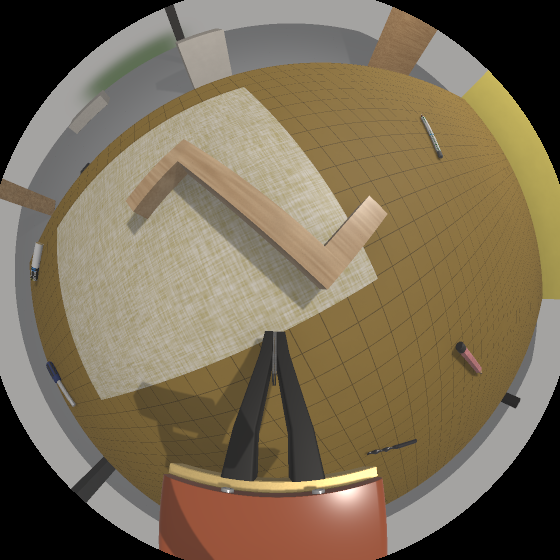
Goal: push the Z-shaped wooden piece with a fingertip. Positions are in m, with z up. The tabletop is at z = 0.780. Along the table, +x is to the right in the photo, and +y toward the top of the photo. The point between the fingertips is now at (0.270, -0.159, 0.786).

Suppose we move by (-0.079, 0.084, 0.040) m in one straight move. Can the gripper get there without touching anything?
Yes.

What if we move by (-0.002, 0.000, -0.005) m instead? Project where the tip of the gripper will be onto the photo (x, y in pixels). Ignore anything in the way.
(271, 337)
